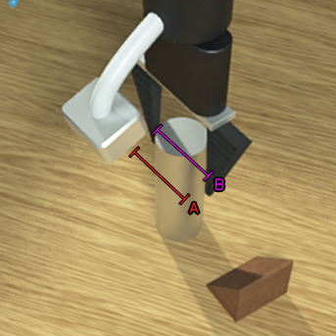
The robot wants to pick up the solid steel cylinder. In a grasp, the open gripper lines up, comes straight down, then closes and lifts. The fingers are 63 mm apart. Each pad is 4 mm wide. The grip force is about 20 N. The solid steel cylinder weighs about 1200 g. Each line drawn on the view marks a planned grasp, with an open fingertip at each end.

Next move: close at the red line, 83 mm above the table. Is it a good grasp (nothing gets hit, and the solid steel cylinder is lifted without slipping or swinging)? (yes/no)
no
